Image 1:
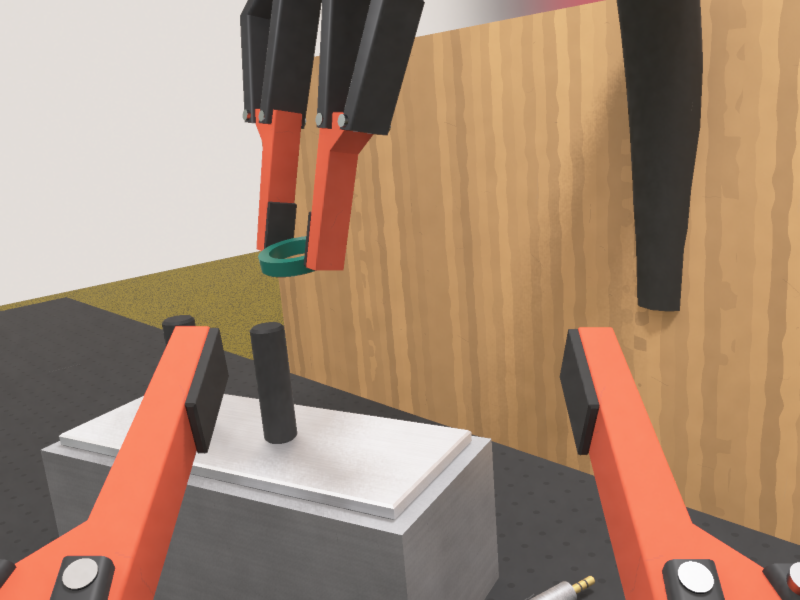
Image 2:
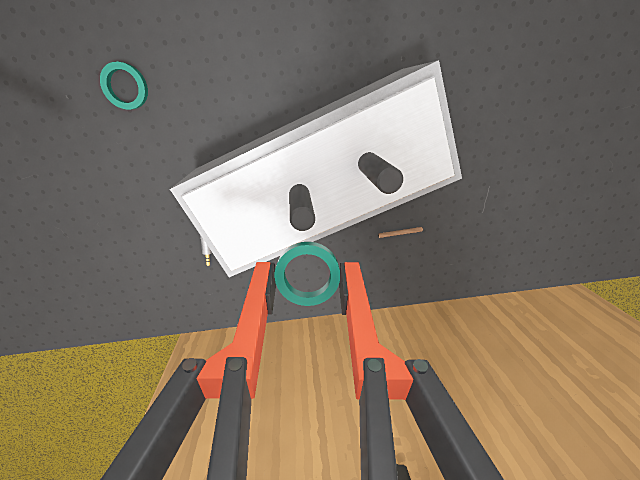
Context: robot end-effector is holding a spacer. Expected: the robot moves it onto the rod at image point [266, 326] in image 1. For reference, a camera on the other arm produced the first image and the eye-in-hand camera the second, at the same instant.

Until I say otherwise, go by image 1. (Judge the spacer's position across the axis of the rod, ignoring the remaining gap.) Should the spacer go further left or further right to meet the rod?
left
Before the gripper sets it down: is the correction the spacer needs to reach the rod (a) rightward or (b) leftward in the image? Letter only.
b
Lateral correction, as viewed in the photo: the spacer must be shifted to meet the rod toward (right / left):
Left
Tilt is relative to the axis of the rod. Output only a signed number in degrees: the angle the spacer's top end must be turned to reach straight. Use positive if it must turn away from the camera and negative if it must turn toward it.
8
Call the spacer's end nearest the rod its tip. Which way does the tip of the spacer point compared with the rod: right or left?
Right
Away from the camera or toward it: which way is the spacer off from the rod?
away
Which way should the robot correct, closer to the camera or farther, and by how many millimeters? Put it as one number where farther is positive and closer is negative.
-10 mm
